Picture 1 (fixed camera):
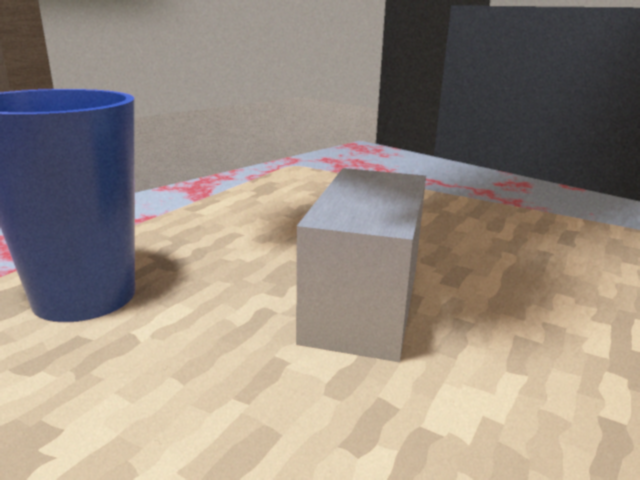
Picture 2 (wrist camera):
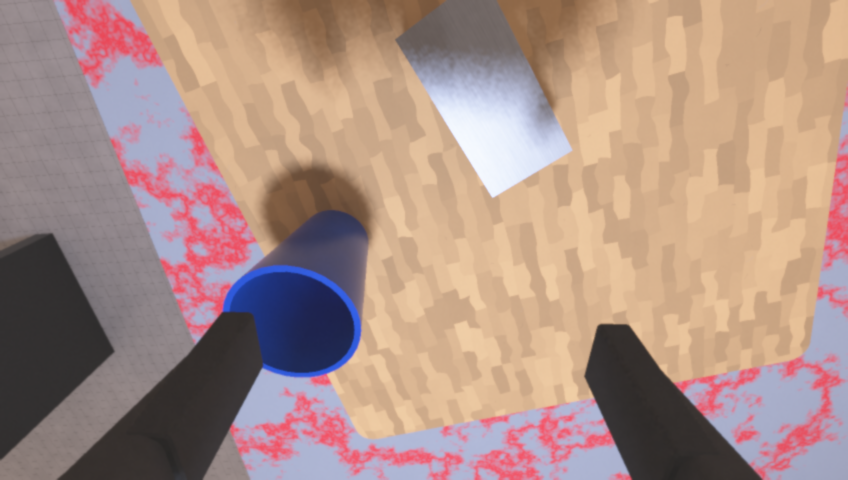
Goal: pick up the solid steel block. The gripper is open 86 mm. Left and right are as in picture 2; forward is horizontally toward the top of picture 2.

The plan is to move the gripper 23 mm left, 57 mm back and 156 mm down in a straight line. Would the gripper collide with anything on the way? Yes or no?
Yes
